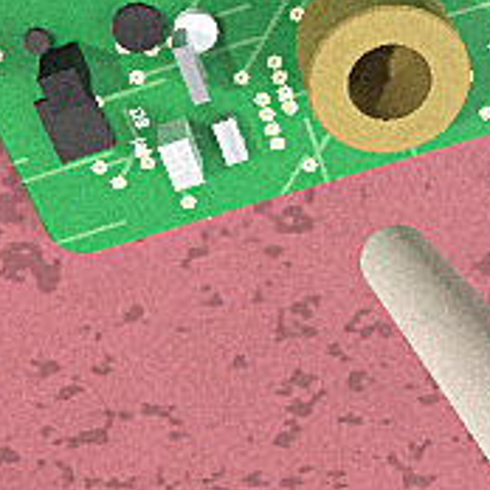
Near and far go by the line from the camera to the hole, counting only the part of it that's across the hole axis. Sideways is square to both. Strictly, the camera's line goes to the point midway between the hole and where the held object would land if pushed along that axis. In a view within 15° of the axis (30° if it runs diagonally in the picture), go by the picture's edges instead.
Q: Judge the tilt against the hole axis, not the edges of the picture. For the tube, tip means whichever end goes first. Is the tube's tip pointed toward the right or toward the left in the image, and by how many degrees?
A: Toward the left, 8.5°
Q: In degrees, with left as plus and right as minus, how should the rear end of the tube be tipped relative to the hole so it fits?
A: +8.5°
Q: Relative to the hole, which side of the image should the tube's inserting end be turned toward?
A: Right
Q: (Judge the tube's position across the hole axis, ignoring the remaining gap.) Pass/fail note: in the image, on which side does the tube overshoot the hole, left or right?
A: Left
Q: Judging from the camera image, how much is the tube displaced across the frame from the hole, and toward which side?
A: 6.0 mm toward the left
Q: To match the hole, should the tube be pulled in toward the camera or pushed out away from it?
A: Pulled in
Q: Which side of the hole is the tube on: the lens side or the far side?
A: the far side
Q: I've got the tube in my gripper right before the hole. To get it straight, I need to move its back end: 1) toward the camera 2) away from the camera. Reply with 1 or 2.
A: 2
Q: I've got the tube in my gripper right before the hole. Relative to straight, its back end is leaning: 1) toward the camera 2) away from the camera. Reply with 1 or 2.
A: 1
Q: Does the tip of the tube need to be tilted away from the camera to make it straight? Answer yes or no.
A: no
